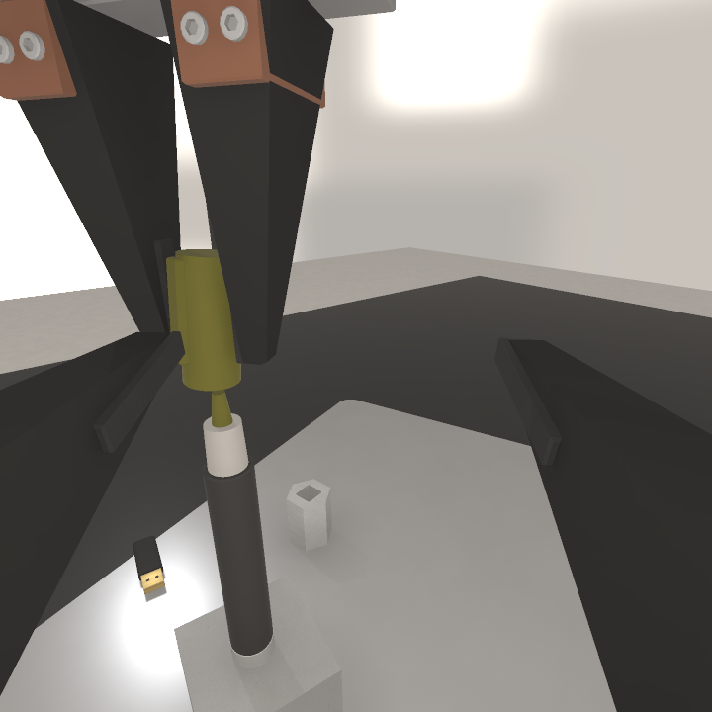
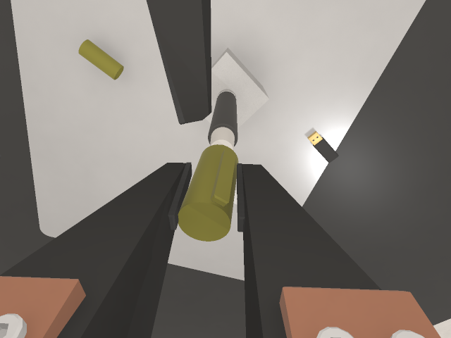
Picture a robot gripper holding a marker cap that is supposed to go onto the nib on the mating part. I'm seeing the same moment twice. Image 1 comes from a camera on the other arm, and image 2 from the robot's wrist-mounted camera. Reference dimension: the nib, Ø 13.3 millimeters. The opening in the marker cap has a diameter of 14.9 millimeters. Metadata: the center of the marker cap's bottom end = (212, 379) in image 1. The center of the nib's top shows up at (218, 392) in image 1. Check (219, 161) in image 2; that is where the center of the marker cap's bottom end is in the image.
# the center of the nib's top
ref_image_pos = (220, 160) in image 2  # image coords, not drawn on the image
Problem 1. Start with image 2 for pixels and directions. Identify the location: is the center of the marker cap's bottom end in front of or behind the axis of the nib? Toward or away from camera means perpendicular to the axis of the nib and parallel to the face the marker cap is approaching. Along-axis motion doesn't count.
In front
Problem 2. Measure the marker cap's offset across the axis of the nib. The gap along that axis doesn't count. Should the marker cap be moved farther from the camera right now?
Yes
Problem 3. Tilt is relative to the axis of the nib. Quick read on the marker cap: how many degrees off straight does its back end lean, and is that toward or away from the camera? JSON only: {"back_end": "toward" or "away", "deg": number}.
{"back_end": "away", "deg": 4}
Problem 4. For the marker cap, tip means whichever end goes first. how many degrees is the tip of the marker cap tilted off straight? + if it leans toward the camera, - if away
+4°
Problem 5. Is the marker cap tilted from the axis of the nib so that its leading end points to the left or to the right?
Right
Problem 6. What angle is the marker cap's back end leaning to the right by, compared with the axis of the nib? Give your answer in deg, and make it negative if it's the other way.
-4
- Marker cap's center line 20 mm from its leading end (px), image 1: (210, 315)
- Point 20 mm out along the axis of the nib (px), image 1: (209, 331)
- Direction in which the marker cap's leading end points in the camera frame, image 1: [-0.08, 0.94, 0.33]
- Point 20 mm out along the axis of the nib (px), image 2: (218, 184)
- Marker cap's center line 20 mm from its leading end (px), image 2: (212, 188)
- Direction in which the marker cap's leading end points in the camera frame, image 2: [0.12, -0.55, 0.83]
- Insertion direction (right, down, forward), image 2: [0.04, -0.51, 0.86]
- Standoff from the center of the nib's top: 5.3 mm
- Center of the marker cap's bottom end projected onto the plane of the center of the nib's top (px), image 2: (219, 156)
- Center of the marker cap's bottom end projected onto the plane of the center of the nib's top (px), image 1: (214, 395)
